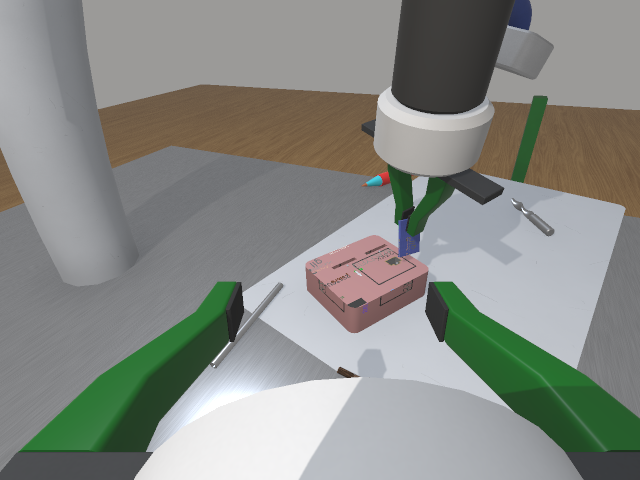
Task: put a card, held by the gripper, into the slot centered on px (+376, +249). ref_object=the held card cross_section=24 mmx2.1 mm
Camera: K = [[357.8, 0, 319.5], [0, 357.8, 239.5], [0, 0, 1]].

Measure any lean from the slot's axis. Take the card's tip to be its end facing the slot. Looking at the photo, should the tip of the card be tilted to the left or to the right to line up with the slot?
To the left.

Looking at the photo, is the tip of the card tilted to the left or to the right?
To the right.

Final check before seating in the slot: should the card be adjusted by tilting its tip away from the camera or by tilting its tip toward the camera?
It should be adjusted by tilting its tip 16.3° away from the camera.

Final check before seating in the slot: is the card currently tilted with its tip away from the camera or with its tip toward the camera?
It is tilted with its tip 16.3° toward the camera.

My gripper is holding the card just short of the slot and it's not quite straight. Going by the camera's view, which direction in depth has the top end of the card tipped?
Away from the camera

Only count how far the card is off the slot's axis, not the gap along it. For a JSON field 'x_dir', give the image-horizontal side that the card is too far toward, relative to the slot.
right

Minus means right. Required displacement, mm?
29.6 mm

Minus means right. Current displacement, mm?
-29.6 mm

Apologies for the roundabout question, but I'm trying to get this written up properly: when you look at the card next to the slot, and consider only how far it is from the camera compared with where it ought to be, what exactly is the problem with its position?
It's too close to the camera

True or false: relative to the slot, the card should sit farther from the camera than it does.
True
